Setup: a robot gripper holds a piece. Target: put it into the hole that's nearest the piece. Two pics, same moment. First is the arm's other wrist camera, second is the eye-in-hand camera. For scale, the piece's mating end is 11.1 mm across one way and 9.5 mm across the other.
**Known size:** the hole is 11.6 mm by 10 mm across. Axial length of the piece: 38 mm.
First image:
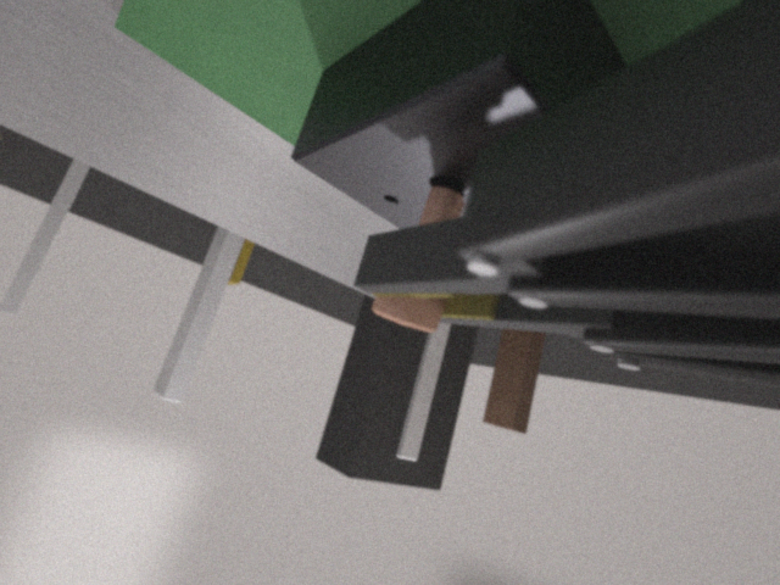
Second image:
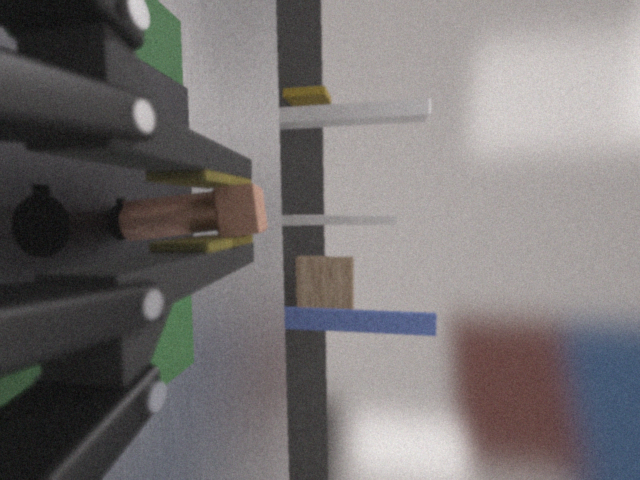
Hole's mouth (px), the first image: [447, 185]
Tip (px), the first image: [447, 192]
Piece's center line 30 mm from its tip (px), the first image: [412, 295]
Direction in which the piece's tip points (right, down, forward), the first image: [0.33, -0.95, 0.00]
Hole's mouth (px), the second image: [121, 222]
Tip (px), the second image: [127, 224]
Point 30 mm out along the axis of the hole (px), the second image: [220, 221]
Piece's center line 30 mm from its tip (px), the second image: [234, 211]
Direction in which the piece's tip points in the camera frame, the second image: [-0.99, 0.12, -0.03]
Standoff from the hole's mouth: 3 mm
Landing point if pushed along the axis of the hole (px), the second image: [118, 224]
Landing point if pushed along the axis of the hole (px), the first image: [450, 183]
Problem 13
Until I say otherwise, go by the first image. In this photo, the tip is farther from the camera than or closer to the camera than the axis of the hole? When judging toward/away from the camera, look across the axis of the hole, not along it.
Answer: Closer
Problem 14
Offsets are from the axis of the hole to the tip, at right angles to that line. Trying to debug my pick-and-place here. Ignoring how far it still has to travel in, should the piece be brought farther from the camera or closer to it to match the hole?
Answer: Farther
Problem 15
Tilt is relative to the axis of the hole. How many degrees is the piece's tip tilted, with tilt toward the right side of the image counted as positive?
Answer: 3.8°
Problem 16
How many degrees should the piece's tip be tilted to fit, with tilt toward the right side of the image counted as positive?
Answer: -3.8°
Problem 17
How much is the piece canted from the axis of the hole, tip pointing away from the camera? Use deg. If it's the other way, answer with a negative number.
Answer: -13.2
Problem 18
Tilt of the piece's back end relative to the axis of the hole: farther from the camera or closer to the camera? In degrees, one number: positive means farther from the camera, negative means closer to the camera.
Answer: 13.2
